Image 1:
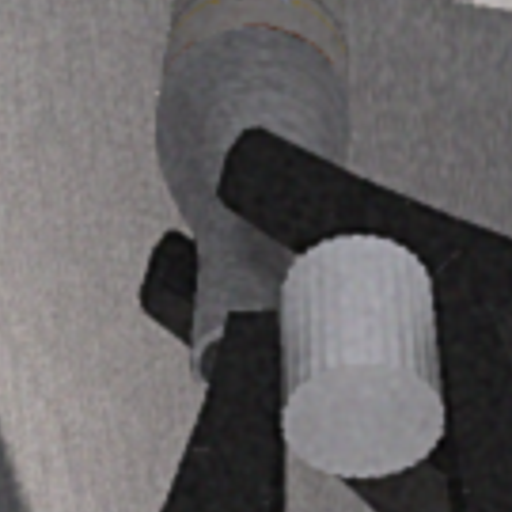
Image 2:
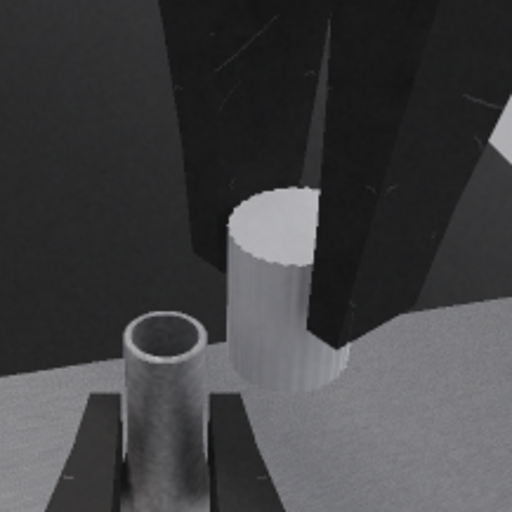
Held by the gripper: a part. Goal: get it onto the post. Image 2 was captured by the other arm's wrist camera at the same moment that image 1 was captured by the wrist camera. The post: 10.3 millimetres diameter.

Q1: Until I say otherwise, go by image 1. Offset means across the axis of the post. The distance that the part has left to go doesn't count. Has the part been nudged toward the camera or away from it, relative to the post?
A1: Toward it
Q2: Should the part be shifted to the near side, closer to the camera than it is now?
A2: No
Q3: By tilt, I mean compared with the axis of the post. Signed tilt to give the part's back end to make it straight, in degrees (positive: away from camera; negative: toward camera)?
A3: -3°
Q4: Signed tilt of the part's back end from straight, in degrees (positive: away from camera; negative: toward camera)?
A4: +3°
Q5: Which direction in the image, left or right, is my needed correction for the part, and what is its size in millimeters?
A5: Left, 11.5 mm
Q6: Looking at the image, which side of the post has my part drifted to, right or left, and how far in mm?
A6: Right, 11.5 mm
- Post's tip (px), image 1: [240, 366]
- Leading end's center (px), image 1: [356, 294]
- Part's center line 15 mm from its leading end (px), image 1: [362, 401]
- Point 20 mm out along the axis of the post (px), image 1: [232, 506]
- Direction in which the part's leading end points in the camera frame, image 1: [-0.03, -0.68, 0.74]
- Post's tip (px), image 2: [165, 335]
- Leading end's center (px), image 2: [287, 351]
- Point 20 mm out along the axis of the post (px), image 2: [165, 187]
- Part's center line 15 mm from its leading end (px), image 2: [295, 245]
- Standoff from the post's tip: 0.8 mm
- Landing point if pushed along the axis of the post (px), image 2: [286, 356]
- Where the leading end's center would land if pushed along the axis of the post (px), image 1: [356, 289]
